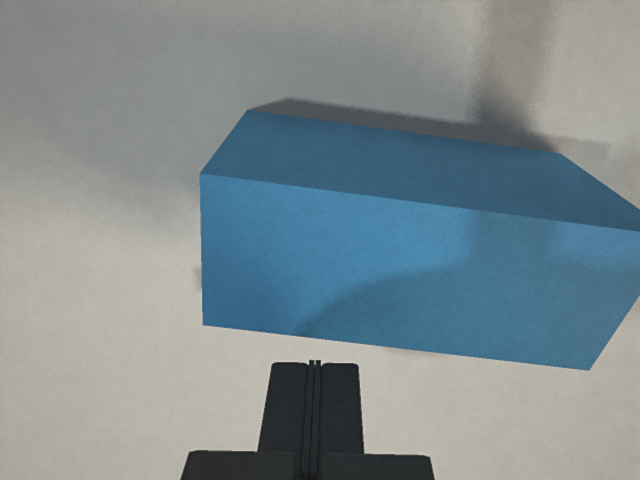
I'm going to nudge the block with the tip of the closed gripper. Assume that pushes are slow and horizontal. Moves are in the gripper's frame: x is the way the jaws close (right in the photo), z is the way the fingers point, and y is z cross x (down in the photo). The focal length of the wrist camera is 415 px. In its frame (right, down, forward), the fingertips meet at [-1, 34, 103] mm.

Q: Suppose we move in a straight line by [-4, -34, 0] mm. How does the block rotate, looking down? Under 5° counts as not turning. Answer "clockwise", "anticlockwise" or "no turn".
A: clockwise
